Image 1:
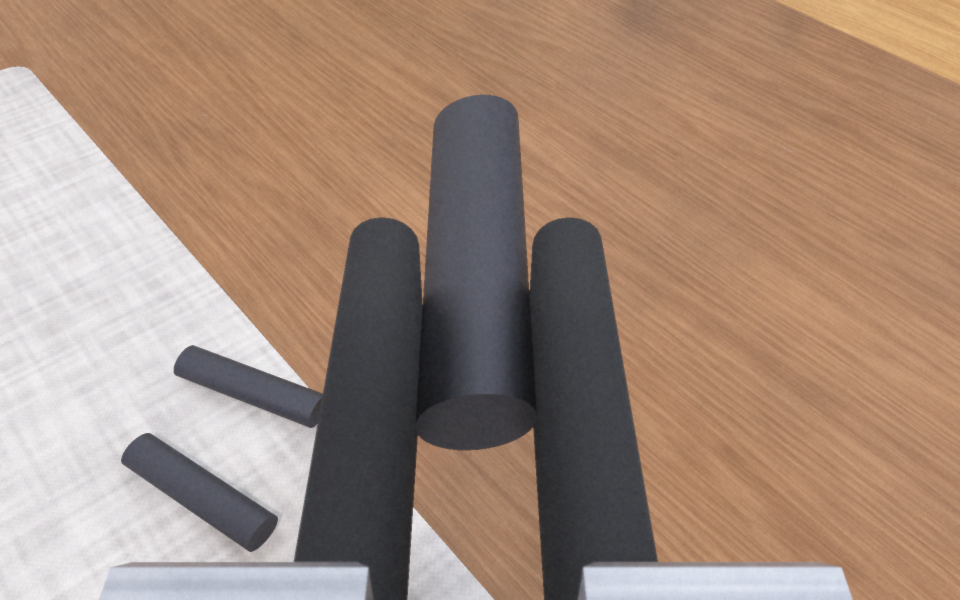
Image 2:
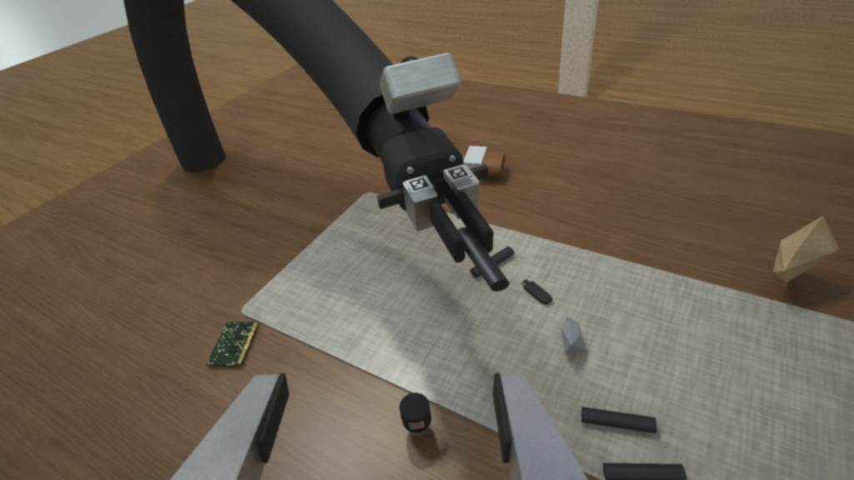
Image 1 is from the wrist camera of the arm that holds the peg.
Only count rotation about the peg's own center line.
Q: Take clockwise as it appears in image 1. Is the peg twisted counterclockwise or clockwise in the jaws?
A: Counterclockwise
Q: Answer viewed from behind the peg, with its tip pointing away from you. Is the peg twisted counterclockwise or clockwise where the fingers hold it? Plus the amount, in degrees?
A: Counterclockwise, 18°
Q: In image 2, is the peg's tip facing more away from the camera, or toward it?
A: Toward
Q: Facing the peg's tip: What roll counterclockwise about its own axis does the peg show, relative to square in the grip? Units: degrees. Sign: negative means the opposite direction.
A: -18
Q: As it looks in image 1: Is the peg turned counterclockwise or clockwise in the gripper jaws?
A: Counterclockwise
